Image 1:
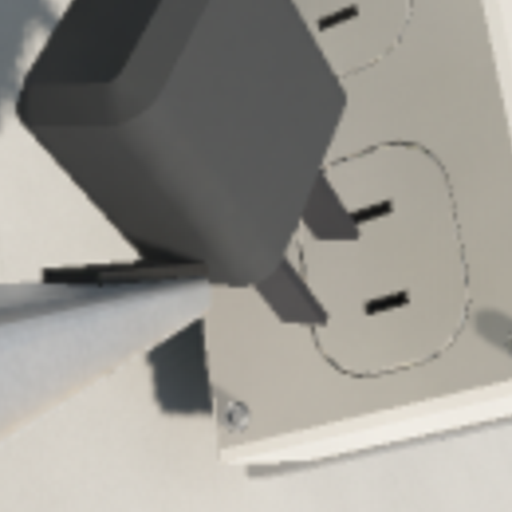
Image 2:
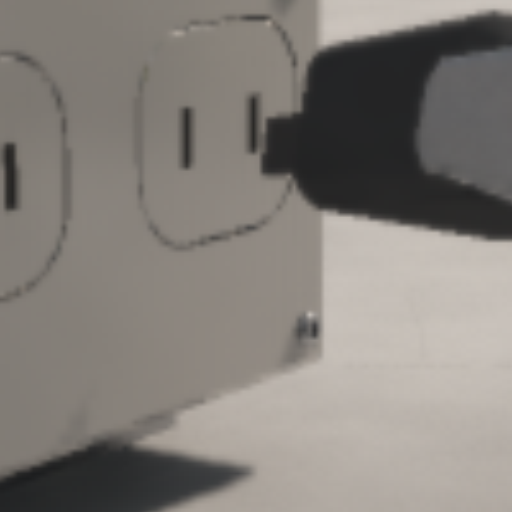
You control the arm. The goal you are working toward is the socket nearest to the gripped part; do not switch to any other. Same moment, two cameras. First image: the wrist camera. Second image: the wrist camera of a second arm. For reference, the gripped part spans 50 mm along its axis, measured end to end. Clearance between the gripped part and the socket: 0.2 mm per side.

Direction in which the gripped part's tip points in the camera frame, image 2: [-0.37, -0.02, 0.93]
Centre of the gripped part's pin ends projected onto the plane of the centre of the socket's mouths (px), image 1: [365, 286]
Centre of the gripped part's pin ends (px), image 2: [317, 156]
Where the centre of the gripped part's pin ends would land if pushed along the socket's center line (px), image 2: [239, 150]
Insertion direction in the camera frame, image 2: [-0.74, -0.13, 0.66]
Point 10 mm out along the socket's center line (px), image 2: [295, 135]
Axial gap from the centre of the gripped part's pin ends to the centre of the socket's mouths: 11 mm
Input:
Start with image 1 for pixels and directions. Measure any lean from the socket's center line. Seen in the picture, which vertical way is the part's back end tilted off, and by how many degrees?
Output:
Up, 26.9°
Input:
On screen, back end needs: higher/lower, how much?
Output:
Lower, 26.9°
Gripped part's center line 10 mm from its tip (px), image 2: [365, 151]
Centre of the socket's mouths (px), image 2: [221, 130]
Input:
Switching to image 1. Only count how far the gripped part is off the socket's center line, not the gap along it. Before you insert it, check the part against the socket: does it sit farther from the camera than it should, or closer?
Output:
Farther
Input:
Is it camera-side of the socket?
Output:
No.
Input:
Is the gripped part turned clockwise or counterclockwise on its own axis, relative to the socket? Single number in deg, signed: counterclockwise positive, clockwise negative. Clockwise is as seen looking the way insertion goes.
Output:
-17.1
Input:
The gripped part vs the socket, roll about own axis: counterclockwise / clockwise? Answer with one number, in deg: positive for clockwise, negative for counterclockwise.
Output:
17.1
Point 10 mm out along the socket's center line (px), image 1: [339, 247]
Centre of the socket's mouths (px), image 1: [378, 257]
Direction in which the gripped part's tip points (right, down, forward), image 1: [0.35, 0.61, 0.71]
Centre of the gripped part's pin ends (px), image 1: [323, 277]
